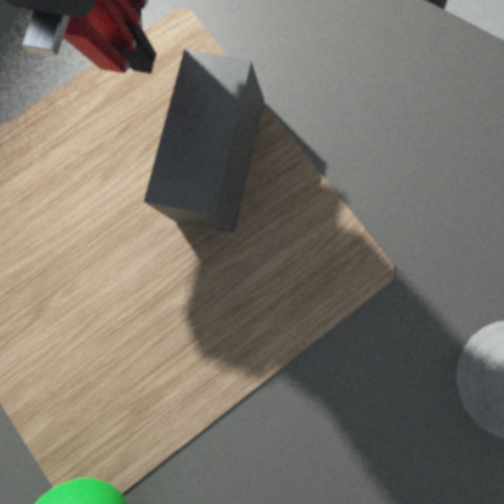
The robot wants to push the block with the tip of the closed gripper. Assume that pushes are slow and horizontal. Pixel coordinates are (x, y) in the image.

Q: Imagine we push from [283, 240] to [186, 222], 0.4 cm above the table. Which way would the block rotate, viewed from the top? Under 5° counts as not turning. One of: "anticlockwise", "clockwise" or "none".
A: clockwise
